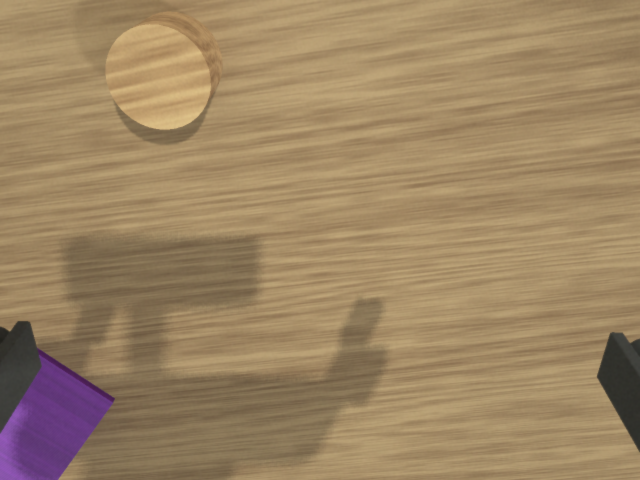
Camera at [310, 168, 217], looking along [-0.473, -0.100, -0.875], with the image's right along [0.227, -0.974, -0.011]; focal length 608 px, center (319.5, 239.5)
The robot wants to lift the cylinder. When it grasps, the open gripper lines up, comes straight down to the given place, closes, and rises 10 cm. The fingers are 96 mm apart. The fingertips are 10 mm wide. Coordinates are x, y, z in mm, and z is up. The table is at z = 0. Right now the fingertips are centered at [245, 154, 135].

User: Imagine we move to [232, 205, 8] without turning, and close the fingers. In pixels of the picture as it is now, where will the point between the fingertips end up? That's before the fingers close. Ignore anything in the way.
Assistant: [174, 119]

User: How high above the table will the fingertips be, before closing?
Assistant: 8 mm

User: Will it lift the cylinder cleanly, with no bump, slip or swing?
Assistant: No.

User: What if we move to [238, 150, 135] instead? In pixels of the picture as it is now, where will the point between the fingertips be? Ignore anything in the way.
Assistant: [331, 381]

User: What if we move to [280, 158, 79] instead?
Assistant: [337, 63]
